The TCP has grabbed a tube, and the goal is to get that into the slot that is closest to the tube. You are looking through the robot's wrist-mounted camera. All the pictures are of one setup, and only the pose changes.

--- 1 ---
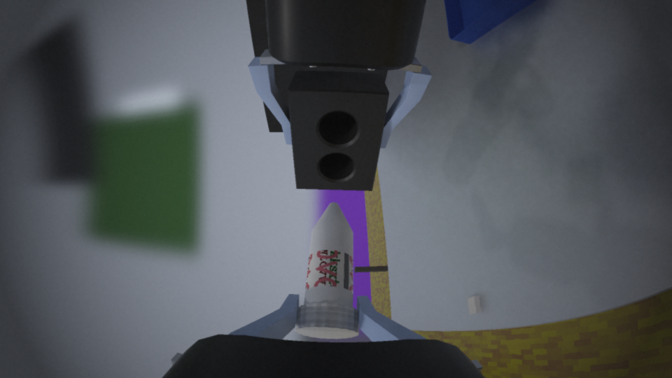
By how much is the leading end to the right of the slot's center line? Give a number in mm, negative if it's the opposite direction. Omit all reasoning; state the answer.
-2
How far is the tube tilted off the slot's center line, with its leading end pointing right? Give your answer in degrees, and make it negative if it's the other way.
2
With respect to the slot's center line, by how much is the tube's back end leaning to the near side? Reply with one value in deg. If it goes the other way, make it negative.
-1
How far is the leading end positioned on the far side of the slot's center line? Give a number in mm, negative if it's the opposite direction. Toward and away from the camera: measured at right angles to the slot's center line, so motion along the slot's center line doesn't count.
2
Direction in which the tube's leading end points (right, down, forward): [0.04, -0.72, 0.69]

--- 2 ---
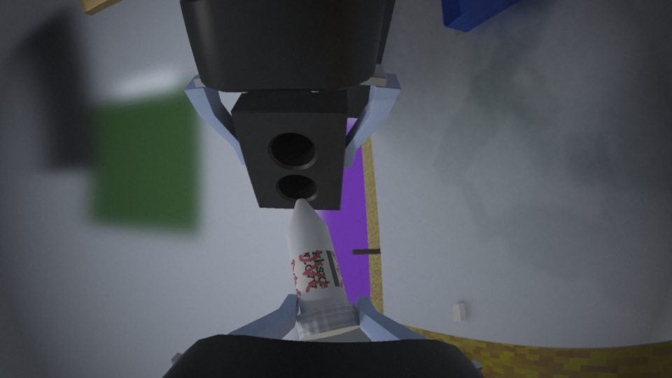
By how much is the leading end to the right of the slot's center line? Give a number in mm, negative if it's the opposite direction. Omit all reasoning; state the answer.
4
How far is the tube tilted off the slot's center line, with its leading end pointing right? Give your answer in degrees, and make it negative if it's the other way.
-15
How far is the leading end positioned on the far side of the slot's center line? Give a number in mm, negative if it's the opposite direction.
-6
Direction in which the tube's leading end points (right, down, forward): [-0.24, -0.77, 0.59]
